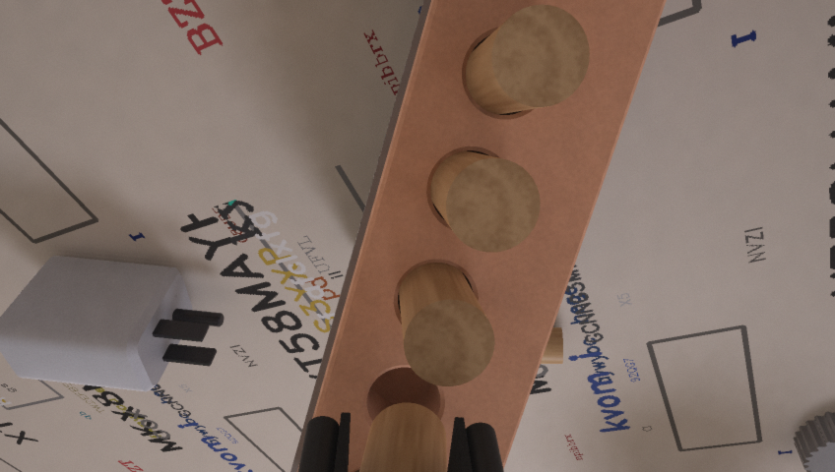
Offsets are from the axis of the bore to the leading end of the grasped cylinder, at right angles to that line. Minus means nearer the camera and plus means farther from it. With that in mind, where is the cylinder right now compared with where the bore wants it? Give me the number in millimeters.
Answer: +1 mm

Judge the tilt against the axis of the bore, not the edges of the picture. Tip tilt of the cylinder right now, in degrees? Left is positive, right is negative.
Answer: -6°
